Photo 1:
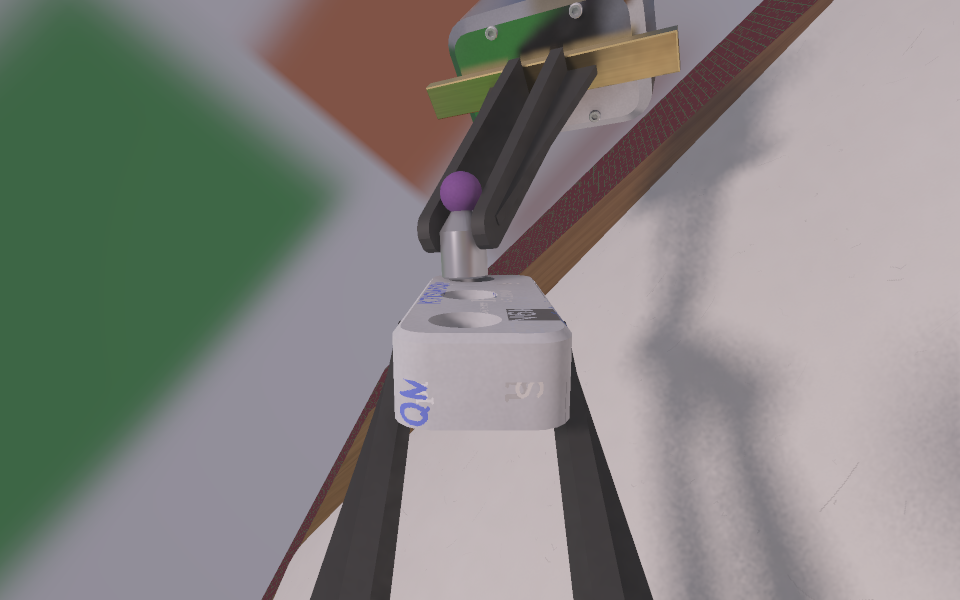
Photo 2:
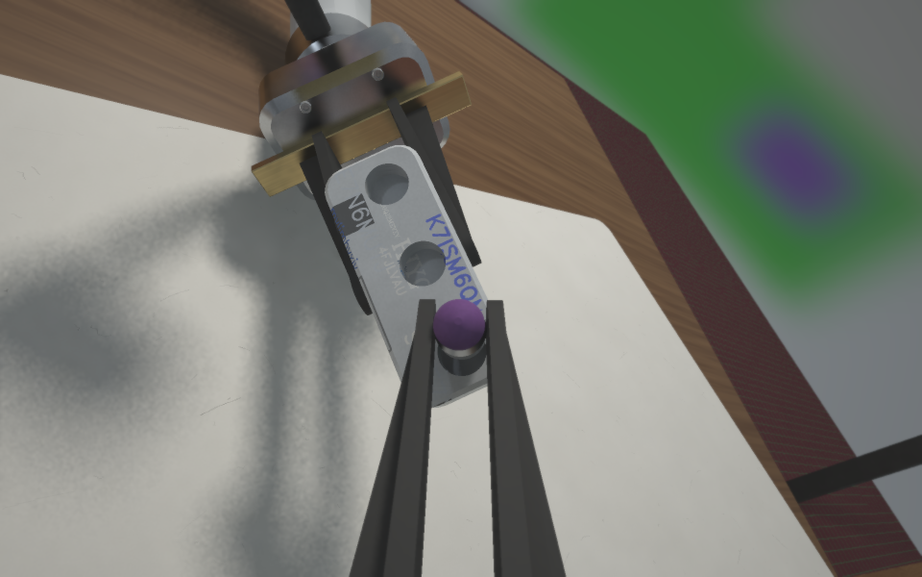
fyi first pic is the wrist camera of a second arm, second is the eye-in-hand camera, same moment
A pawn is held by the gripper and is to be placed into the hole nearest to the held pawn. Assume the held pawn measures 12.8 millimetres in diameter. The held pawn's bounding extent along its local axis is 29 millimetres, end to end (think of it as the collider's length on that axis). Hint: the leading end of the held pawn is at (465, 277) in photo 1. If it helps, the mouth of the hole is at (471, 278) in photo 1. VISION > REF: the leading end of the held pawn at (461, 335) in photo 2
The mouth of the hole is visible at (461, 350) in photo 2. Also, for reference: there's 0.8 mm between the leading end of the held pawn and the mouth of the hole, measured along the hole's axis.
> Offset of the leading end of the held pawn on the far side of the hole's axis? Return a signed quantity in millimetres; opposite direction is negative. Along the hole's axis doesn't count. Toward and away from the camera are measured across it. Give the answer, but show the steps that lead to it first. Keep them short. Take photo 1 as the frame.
Leading end at (465, 277), hole at (471, 278)
Gap along the axis ≈ 0.8 mm
Pushed straight in, it lands at (465, 280)
Its miss has a component of 1.7 px toward the camera
Scale that way ≈ 0.49 px/mm
Offset = 1.7 / 0.49 = 3.5 mm
Answer: -3.5
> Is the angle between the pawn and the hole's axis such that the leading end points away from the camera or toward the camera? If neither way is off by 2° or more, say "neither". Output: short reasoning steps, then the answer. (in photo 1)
If it were straight, the pawn would be seen about 82° from end-on
It's seen about 86° from end-on
Its tail end leans 86 - 82 = 4° away from the camera, so its leading end points toward the camera
Answer: Toward
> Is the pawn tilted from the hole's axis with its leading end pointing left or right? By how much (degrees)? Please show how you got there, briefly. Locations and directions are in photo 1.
Leading end at (465, 277)
20 mm back along its center line: (461, 204)
If it were straight, that would be at (464, 204)
The difference has a component of 3.2 px left
At about 3.68 px/mm, that's 3.2 / 3.68 = 0.9 mm
Its tail end leans asin(0.9 / 20) = 3° that way, so its leading end points right
Answer: Right, 3°
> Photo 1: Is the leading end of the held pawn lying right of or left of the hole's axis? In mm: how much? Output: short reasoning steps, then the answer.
Leading end at (465, 277), hole at (471, 278)
Gap along the axis ≈ 0.8 mm
Pushed straight in, it lands at (465, 280)
Its miss has a component of 6.5 px left
Scale that way ≈ 3.56 px/mm
Offset = 6.5 / 3.56 = 1.8 mm
Answer: Left, 1.8 mm
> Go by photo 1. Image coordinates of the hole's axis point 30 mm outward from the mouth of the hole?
(471, 170)
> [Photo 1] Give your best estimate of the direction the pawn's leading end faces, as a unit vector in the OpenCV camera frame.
[0.04, 0.99, 0.12]
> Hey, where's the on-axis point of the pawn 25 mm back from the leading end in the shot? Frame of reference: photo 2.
(458, 323)
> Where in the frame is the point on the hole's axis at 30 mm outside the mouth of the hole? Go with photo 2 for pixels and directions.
(448, 335)
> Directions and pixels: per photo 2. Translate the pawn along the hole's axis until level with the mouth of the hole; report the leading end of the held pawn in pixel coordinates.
(462, 336)
